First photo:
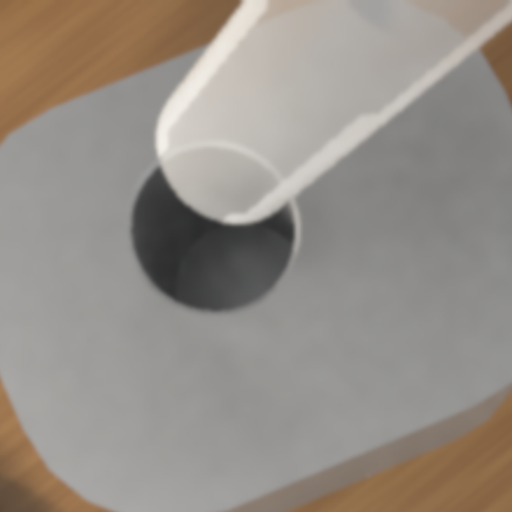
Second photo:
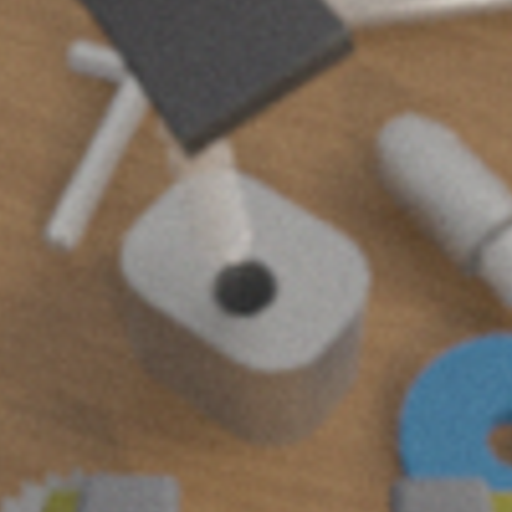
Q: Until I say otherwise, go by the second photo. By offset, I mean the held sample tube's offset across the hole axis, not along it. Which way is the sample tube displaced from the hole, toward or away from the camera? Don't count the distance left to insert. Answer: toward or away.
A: away
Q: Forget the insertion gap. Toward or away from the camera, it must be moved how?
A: Toward the camera
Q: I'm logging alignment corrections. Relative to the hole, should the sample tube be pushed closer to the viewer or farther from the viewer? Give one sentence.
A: It should be pushed closer to the viewer.
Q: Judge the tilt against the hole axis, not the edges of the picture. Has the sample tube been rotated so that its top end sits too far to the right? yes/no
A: no
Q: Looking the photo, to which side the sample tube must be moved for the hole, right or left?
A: Right
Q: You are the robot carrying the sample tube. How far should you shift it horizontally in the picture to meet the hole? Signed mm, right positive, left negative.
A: +3.6 mm
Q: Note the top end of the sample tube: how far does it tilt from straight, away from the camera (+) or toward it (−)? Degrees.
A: 18°
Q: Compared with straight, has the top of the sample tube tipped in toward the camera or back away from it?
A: It has tipped 18 degrees back away from the camera.
